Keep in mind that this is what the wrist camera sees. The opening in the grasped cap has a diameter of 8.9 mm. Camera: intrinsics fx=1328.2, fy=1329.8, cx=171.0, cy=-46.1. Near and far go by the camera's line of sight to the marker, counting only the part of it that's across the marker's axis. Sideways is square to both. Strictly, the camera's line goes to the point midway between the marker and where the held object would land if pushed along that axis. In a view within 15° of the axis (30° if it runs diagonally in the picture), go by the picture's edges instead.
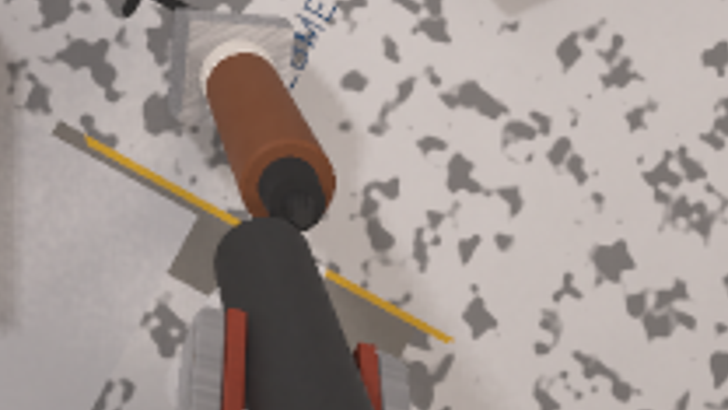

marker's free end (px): [303, 217]
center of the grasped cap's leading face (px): [262, 261]
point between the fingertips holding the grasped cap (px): [293, 345]
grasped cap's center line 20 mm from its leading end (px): [288, 346]
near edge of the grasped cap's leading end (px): [245, 219]
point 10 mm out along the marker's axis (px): [316, 246]
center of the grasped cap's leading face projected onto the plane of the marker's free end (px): [254, 237]
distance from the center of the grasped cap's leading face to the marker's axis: 7 mm
